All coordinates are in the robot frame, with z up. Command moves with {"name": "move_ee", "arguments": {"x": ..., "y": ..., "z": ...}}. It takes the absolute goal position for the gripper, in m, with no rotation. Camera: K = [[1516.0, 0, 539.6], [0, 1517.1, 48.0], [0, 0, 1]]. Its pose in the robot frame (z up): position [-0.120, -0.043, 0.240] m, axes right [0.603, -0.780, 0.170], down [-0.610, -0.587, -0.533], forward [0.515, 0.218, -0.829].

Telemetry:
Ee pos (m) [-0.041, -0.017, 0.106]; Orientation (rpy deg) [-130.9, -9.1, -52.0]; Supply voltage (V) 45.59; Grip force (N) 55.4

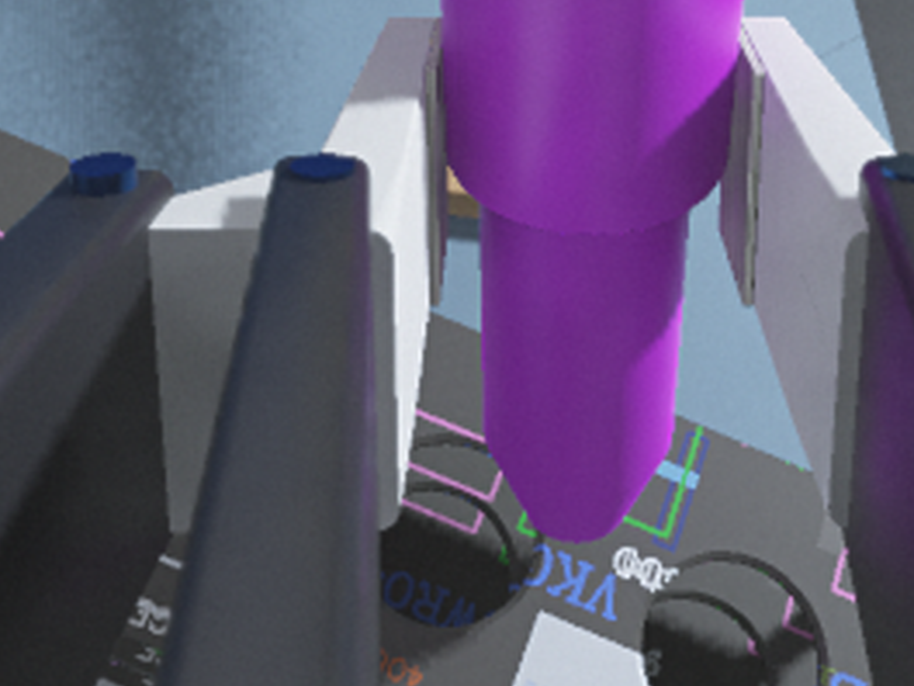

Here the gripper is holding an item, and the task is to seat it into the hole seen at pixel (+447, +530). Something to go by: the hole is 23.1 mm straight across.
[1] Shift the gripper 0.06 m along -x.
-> {"name": "move_ee", "arguments": {"x": -0.101, "y": -0.017, "z": 0.106}}
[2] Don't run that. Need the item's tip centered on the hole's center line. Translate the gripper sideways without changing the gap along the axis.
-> {"name": "move_ee", "arguments": {"x": -0.051, "y": -0.006, "z": 0.106}}
